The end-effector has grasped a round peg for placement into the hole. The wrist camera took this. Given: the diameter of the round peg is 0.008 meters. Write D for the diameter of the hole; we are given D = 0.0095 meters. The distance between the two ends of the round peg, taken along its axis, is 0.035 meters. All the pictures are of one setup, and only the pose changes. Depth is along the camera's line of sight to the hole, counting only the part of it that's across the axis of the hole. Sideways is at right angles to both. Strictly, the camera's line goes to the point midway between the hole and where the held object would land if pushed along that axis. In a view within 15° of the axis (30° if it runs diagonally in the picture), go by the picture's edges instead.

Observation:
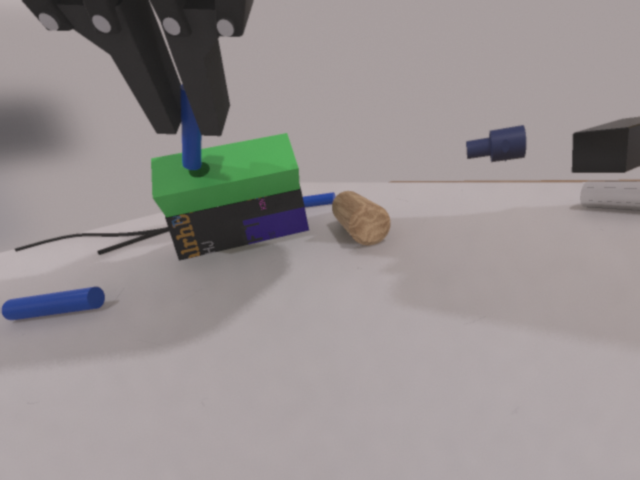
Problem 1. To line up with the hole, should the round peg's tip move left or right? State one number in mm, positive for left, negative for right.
-2.1
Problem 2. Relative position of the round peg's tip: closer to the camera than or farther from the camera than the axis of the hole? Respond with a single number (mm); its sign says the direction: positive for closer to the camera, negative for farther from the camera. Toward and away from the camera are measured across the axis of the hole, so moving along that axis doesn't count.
-2.7
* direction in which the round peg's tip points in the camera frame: [-0.26, 0.68, 0.68]

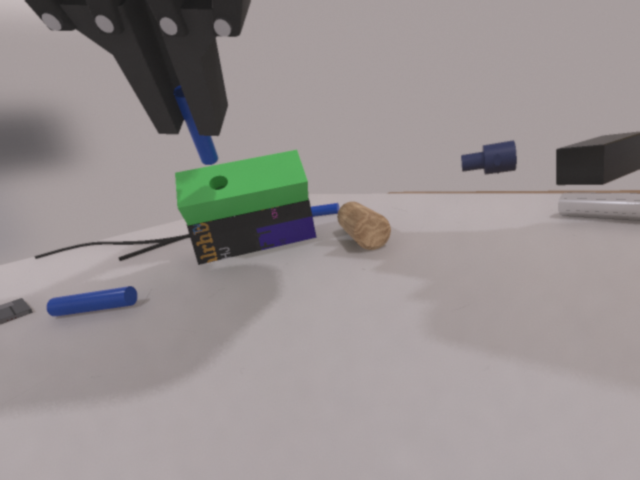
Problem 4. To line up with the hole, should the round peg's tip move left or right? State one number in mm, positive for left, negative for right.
0.0
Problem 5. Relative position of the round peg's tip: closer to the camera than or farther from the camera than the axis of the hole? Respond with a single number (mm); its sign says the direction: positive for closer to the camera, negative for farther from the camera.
0.0
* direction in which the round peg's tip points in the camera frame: [-0.01, 0.52, 0.85]

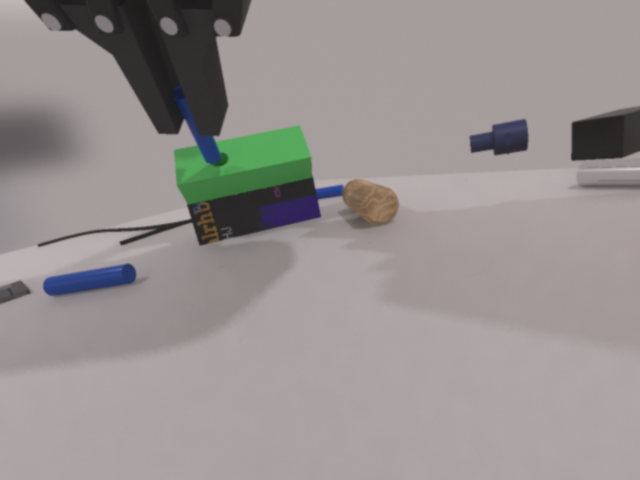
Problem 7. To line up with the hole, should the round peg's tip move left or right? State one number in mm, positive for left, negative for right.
-2.3
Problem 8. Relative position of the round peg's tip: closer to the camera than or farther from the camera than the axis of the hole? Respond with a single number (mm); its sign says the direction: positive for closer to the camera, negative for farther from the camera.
4.0
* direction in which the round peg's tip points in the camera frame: [0.03, 0.48, 0.87]

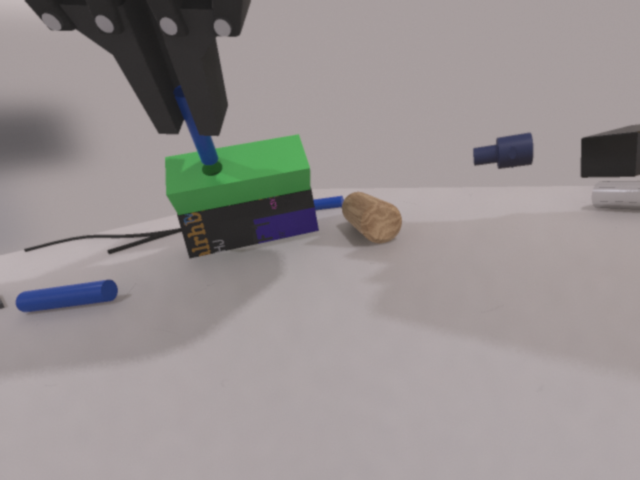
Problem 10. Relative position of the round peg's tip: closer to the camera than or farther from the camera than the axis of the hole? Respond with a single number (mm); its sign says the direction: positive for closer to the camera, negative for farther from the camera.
-4.5
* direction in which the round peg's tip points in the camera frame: [-0.01, 0.52, 0.85]
